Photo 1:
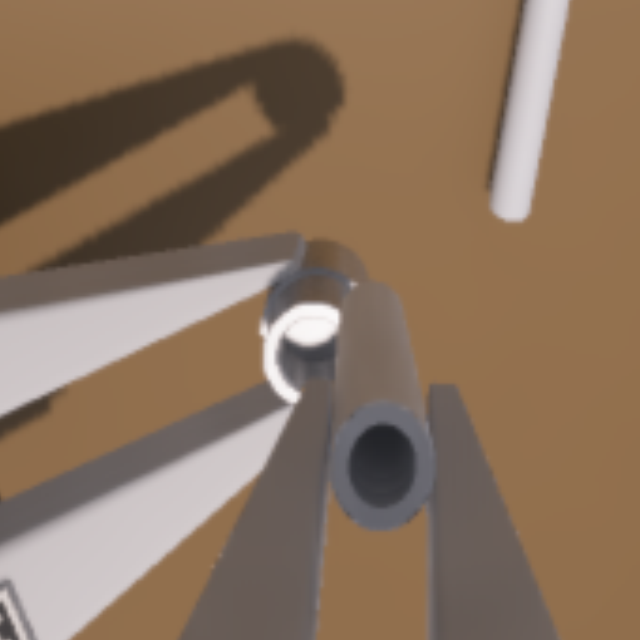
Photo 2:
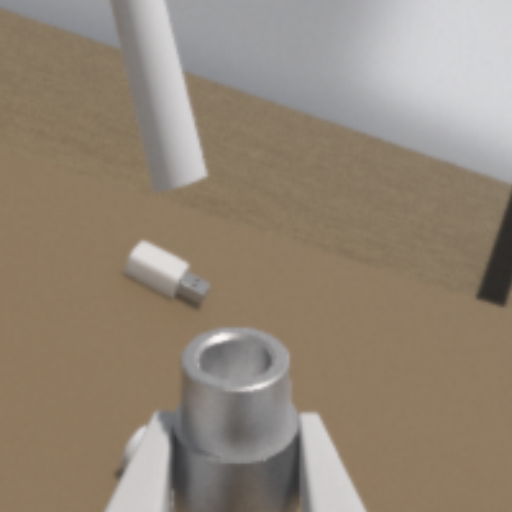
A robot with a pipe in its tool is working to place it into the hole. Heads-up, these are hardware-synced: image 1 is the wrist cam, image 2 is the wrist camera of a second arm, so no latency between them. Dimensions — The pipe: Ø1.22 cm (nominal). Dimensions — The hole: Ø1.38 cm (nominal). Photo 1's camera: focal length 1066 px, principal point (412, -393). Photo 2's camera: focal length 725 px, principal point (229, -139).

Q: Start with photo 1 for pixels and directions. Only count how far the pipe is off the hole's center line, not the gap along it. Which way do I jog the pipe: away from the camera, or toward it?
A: away
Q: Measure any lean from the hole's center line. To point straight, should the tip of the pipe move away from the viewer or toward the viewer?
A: toward
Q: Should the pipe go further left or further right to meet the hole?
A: left
